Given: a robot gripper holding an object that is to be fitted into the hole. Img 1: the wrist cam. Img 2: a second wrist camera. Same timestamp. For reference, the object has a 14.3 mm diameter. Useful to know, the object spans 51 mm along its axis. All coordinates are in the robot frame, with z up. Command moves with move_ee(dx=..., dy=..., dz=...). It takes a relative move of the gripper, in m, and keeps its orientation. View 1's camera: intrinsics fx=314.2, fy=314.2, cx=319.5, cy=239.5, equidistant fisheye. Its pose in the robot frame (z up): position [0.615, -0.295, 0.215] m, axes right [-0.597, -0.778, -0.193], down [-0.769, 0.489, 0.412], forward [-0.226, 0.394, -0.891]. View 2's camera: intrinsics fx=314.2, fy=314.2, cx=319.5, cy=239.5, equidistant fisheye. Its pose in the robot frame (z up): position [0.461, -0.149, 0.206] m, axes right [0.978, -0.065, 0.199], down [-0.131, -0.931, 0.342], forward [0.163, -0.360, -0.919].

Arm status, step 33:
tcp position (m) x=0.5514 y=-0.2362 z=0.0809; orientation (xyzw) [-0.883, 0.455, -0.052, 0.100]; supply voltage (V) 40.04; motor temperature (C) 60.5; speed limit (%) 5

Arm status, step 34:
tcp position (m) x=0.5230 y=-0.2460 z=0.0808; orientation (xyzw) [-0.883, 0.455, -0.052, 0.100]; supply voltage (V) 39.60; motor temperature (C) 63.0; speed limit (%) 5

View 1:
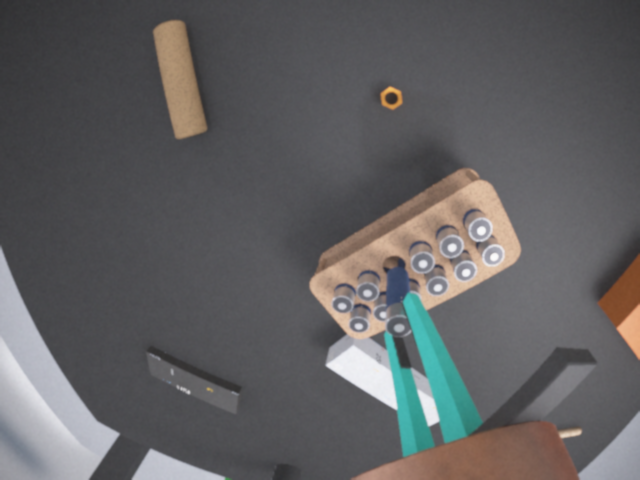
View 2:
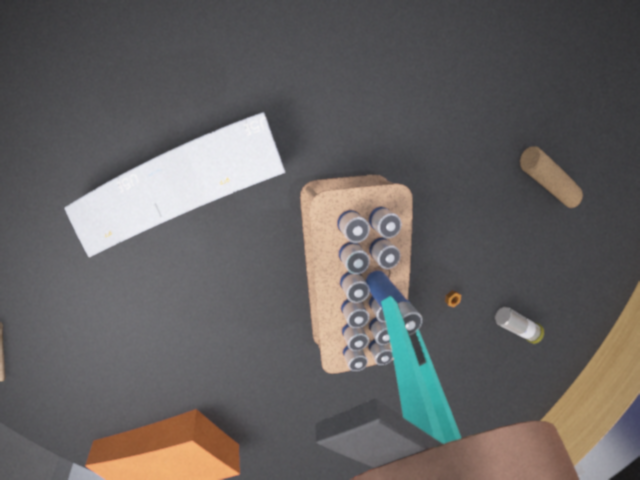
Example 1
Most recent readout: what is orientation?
[-0.883, 0.455, -0.052, 0.100]
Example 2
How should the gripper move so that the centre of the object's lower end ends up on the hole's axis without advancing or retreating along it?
move_ee(dx=0.0049, dy=-0.0005, dz=0.0000)
